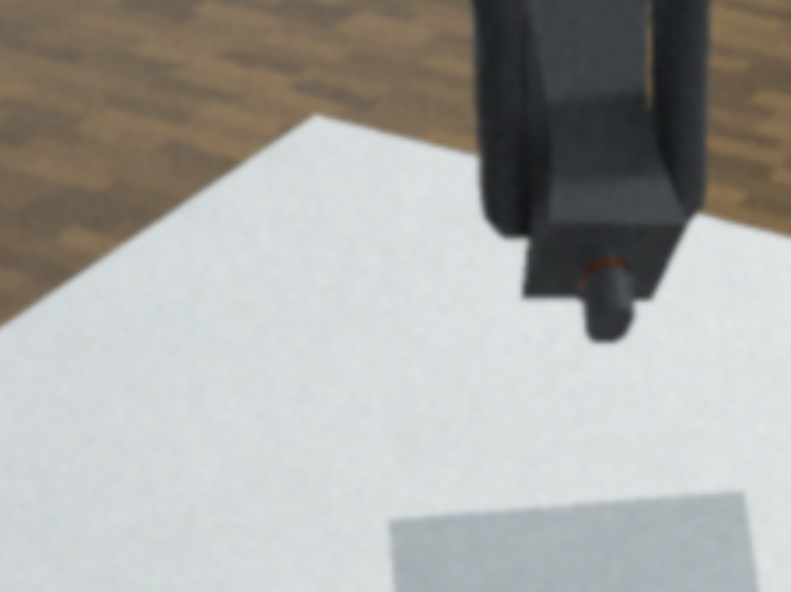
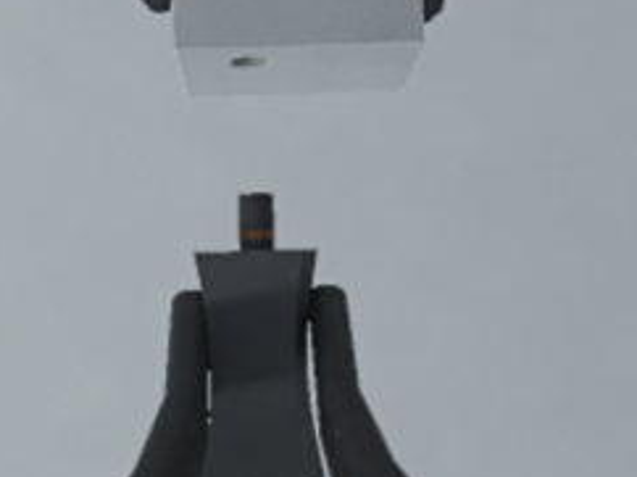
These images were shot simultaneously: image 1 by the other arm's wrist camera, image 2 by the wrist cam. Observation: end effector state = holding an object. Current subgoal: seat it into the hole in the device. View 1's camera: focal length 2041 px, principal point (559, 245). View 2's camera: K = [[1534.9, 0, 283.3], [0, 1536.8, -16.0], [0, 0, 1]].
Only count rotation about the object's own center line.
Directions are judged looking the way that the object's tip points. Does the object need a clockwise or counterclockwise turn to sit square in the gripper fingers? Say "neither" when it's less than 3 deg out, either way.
clockwise
